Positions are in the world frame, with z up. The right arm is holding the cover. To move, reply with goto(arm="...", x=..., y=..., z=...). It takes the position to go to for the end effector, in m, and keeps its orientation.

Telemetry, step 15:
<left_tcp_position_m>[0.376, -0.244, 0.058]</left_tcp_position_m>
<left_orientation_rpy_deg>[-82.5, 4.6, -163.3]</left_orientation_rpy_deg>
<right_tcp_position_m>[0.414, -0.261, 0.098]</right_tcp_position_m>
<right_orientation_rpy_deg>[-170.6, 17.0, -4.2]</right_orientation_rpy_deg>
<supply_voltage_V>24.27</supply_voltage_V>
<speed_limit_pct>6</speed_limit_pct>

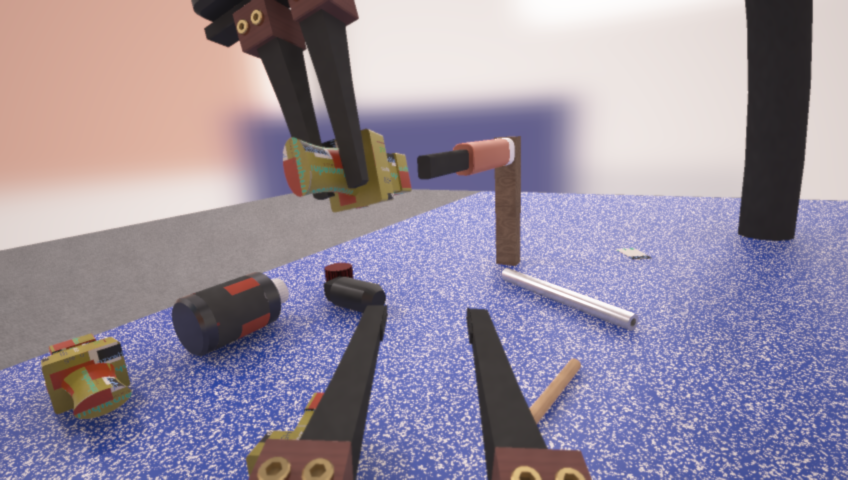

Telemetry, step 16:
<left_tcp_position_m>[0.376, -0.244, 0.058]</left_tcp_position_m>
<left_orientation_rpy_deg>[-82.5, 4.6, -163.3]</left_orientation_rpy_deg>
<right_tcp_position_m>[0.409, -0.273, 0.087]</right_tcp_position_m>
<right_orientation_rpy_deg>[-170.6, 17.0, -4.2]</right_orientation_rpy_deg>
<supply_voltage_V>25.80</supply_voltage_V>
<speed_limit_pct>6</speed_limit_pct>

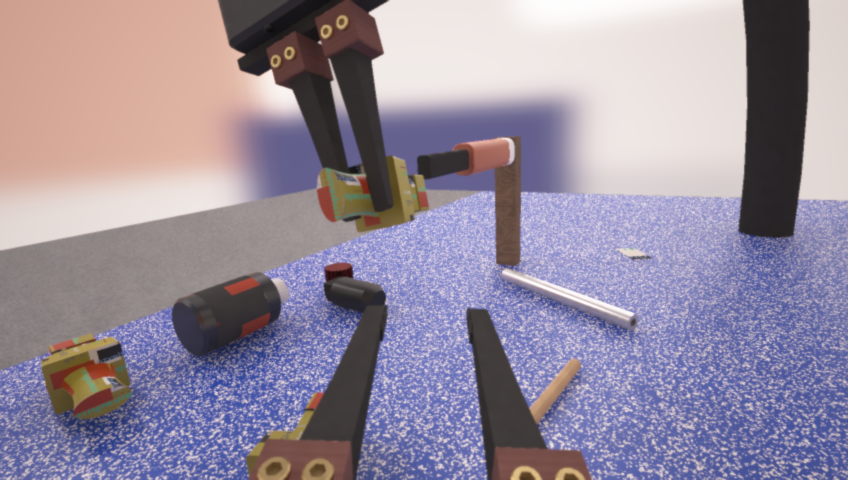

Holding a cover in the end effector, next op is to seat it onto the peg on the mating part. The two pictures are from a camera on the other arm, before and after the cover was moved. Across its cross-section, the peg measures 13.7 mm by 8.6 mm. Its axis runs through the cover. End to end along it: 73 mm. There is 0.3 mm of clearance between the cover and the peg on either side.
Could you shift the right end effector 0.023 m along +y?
goto(arm="right", x=0.409, y=-0.250, z=0.087)
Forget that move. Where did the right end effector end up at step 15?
[0.414, -0.261, 0.098]
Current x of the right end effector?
0.409
